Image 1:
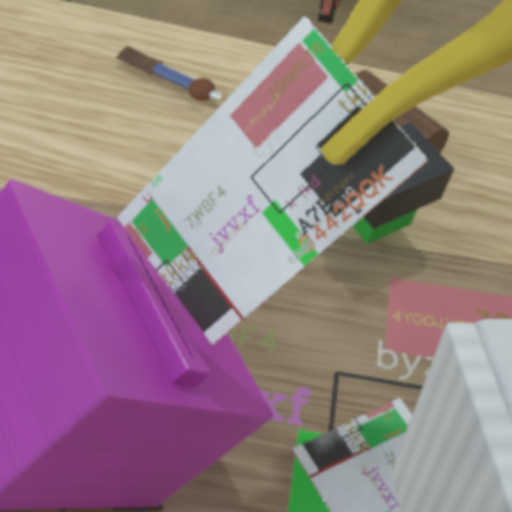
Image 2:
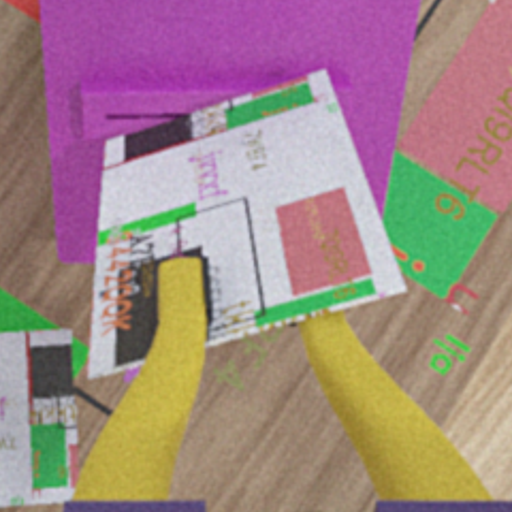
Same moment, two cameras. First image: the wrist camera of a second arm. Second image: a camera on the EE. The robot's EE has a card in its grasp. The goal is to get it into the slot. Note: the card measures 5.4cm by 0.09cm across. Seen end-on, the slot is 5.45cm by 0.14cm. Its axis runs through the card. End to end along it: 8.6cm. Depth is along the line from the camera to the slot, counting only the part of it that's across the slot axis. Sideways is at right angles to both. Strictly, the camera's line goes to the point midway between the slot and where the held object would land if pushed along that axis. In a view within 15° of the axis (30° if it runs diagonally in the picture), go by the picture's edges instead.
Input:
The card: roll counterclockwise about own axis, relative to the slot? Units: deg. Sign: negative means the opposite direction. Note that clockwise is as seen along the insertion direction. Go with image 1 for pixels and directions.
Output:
+20
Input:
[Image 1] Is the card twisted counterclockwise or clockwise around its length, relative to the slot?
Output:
counterclockwise
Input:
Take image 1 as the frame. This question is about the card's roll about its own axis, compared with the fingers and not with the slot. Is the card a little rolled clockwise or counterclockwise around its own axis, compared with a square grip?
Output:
counterclockwise
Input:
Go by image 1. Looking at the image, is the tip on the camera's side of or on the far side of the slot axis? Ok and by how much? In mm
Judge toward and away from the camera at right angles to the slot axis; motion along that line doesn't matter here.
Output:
camera's side, 6 mm
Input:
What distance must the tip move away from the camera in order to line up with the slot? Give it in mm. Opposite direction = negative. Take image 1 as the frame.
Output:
+6
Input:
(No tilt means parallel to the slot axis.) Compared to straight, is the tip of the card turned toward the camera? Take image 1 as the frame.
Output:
No
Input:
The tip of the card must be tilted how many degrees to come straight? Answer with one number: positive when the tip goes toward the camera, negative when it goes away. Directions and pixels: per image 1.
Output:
+4°
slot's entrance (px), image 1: [159, 294]
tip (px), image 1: [164, 280]
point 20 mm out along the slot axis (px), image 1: [199, 256]
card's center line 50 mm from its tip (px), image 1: [272, 176]
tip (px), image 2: [213, 107]
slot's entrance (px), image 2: [216, 115]
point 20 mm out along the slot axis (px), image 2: [224, 158]
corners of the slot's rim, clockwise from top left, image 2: [109, 114], [323, 110], [323, 115], [109, 119]
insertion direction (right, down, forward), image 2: [-0.04, -0.61, 0.79]
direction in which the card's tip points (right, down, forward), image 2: [0.00, -0.56, 0.83]
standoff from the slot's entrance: 8 mm
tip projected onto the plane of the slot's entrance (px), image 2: [210, 92]
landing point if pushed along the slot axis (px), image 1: [149, 294]
